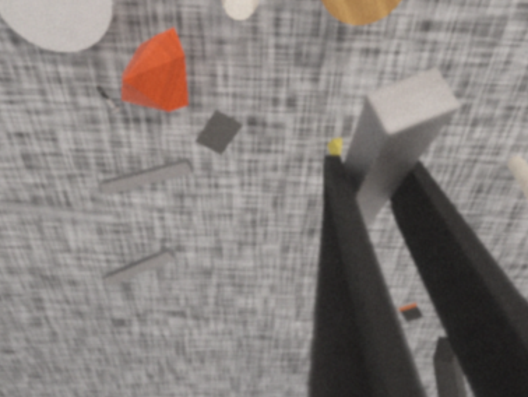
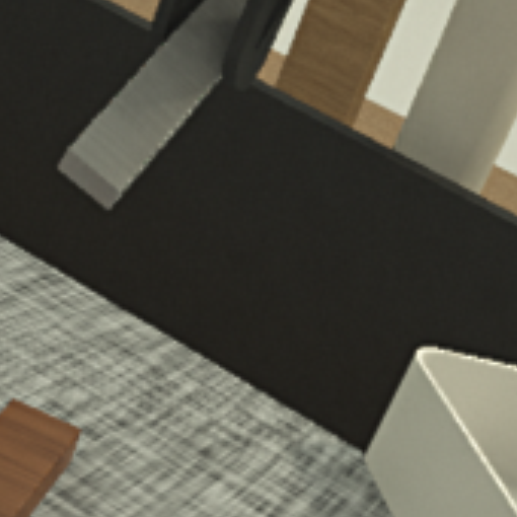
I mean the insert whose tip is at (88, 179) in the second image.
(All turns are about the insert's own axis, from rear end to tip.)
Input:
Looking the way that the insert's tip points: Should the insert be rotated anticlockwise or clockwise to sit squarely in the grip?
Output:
clockwise
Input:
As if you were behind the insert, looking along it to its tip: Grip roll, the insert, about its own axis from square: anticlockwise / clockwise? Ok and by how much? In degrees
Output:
21° anticlockwise
